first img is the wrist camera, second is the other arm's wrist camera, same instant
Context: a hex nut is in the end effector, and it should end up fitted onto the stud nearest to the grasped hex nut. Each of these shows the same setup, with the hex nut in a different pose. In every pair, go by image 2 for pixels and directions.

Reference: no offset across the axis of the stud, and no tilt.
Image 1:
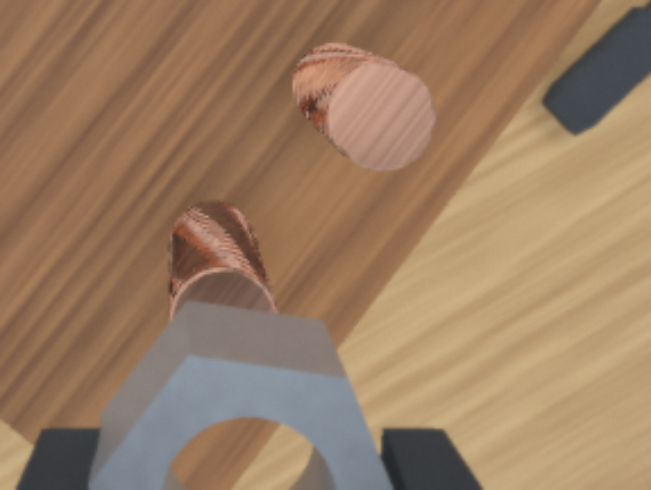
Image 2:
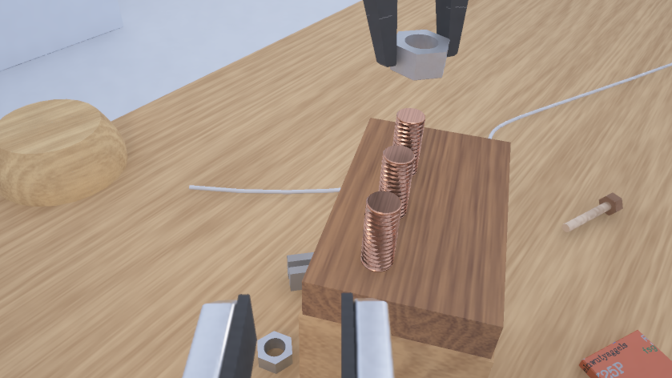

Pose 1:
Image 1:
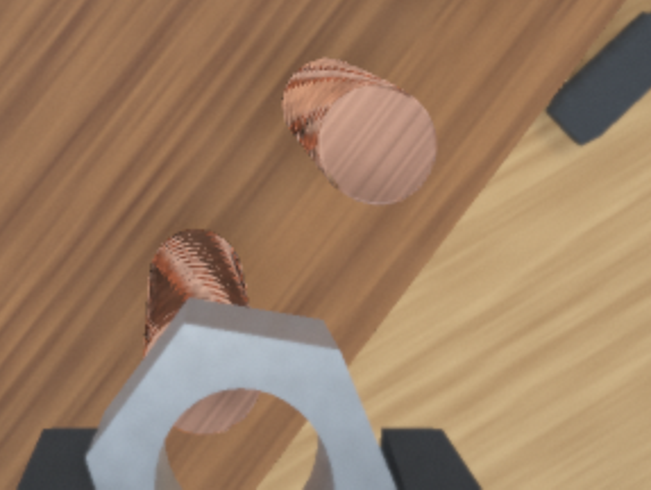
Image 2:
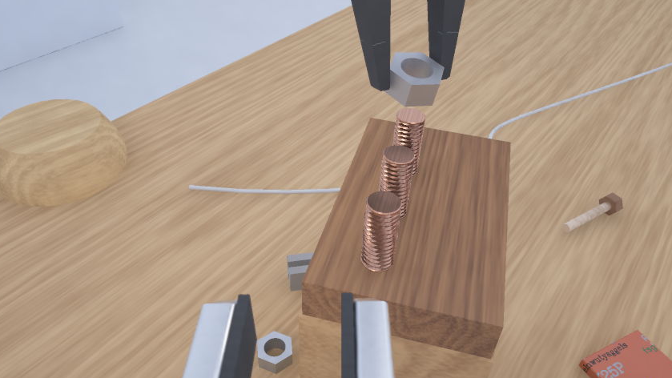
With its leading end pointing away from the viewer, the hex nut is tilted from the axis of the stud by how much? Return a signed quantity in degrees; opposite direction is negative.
7

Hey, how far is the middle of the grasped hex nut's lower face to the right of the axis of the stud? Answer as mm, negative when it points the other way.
-2

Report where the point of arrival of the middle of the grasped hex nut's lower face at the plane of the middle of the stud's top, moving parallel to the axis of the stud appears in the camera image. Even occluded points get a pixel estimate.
(406, 117)

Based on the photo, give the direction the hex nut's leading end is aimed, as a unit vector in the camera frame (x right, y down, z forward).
[-0.17, 0.64, 0.75]

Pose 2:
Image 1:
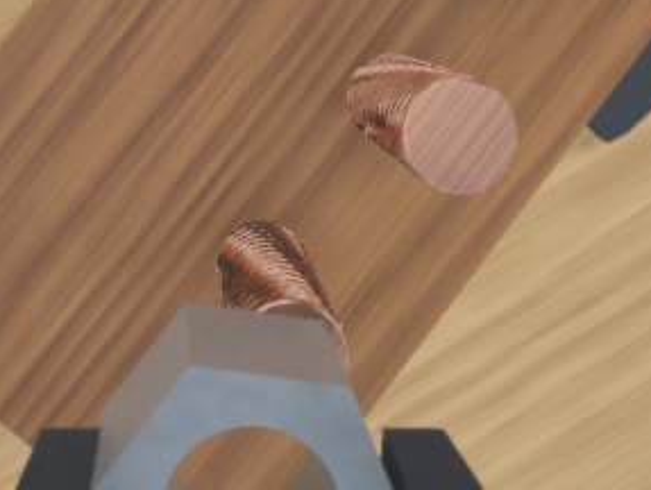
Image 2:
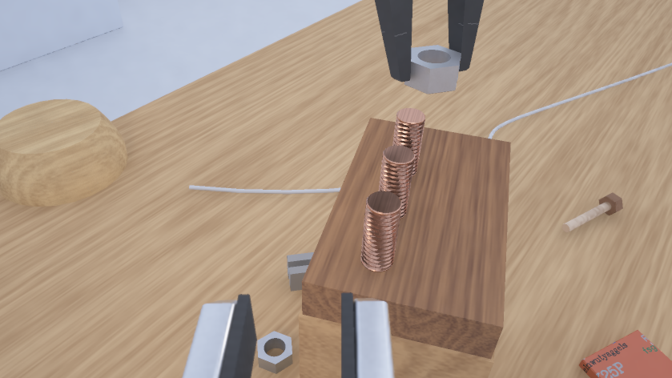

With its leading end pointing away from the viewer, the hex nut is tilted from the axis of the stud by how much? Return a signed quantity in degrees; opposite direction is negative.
-2

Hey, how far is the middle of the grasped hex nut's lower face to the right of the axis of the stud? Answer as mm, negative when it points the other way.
6

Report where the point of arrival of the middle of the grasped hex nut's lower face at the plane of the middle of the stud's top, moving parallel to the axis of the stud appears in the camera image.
(426, 113)

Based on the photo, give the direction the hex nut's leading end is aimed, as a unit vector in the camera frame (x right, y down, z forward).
[-0.01, 0.78, 0.62]

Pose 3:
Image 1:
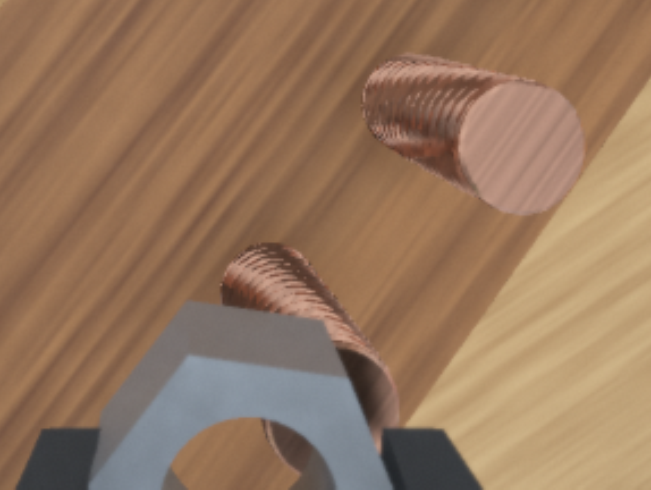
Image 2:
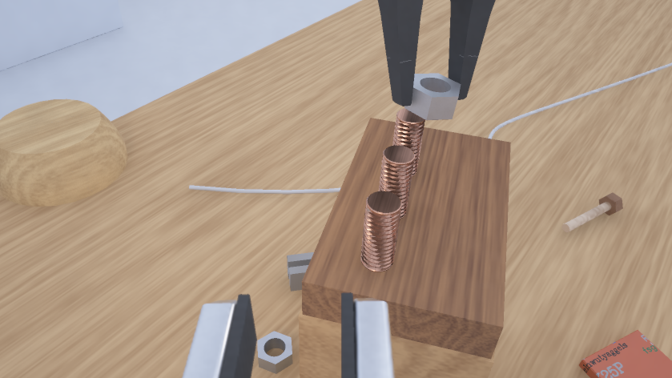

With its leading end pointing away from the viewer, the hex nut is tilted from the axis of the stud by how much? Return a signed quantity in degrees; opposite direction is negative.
-3

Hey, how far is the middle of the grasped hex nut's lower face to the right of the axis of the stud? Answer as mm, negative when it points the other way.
7

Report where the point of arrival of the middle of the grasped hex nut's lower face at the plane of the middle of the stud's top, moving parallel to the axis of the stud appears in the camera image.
(429, 111)

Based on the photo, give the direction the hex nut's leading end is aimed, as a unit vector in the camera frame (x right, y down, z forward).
[-0.13, 0.77, 0.62]
